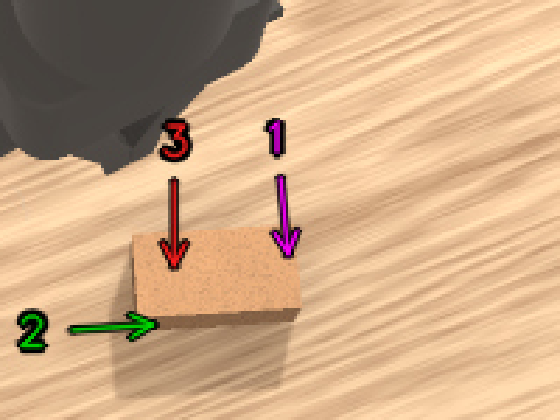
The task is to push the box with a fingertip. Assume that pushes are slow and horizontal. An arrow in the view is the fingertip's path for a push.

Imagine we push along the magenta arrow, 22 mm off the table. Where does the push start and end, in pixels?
From (280, 177) to (288, 253)

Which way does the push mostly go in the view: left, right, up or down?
down

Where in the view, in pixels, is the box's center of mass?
(213, 278)

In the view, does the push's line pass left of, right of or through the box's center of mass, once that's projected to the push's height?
Right of it

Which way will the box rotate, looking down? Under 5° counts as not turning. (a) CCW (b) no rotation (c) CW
c
